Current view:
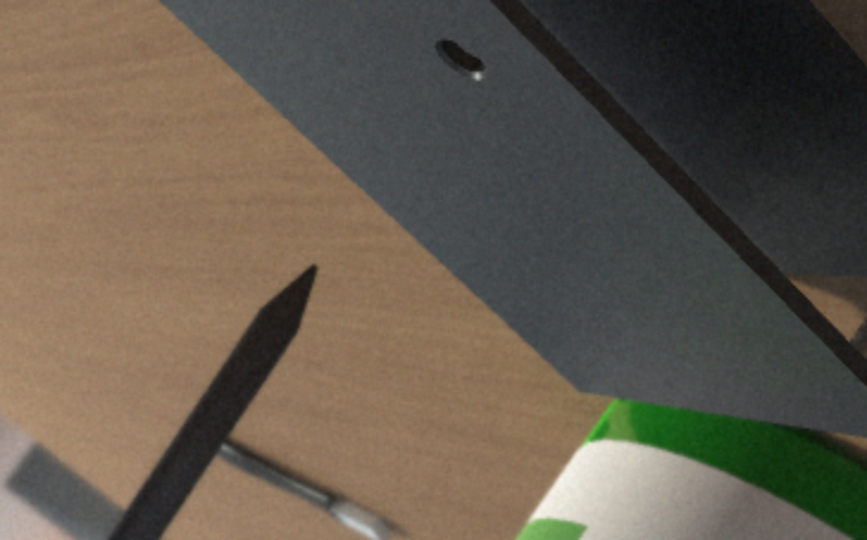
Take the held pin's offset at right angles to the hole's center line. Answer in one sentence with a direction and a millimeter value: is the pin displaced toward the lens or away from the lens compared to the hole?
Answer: It is displaced 2 mm toward the lens.
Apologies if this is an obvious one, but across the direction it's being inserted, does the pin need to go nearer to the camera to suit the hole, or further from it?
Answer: further
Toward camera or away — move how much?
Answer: 2 mm away from the camera.
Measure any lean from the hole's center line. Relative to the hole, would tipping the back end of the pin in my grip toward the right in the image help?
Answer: No
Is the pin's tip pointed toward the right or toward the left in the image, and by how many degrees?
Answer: Toward the left, 2°
